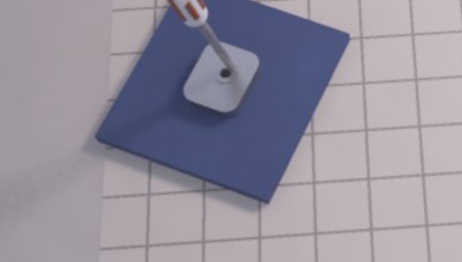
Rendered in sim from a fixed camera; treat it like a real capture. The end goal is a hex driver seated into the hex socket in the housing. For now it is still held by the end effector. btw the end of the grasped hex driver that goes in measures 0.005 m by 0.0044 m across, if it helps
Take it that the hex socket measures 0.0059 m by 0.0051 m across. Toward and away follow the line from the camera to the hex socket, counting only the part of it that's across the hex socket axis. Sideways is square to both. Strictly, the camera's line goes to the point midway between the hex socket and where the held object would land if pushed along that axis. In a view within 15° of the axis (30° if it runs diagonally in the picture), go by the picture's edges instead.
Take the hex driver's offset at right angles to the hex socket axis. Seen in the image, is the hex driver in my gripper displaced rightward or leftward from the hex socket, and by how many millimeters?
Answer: Rightward, 4.4 mm
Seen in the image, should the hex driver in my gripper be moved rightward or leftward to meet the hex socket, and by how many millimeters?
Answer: Leftward, 4.4 mm
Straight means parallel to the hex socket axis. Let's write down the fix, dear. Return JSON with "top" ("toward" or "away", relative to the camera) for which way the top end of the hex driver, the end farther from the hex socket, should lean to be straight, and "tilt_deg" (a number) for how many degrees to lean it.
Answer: {"top": "away", "tilt_deg": 7}
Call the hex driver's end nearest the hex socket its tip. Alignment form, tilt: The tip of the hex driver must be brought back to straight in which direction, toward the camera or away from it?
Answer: The tip must be brought back 7° toward the camera.
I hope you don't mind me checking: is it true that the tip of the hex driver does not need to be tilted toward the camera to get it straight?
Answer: No
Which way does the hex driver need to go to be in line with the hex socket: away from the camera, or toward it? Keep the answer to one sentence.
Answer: It needs to go toward the camera.
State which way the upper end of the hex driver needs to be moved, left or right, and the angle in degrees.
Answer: Right, 6 degrees
